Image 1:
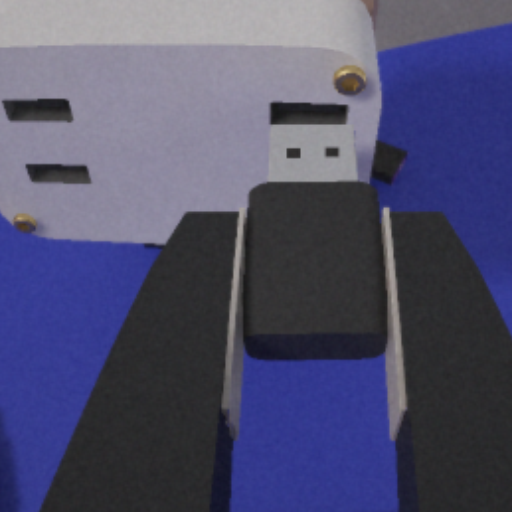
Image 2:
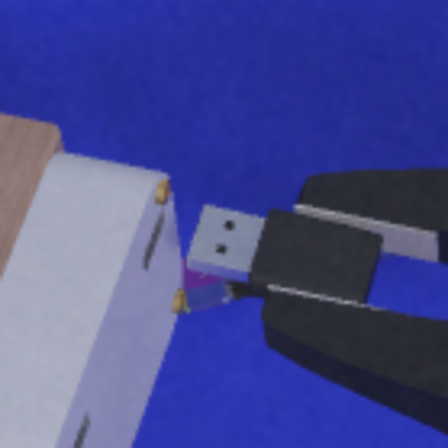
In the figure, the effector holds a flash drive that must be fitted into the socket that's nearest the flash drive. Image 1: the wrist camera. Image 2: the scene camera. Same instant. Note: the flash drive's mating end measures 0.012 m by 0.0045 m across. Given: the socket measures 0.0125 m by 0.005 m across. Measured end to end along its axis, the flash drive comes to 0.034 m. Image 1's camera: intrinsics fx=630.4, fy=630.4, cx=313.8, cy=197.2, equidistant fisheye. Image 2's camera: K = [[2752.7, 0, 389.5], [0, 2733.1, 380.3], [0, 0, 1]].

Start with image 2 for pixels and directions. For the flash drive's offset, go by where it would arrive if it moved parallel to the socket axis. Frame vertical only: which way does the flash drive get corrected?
Toward the bottom

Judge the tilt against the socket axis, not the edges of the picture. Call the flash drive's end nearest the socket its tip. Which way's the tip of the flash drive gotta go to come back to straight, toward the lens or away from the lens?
Away

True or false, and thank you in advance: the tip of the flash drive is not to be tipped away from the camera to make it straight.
False

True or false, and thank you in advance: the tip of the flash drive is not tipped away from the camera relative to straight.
True

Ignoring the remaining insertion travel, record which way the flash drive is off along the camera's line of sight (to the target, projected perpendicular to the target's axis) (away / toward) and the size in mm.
Toward, 2.8 mm
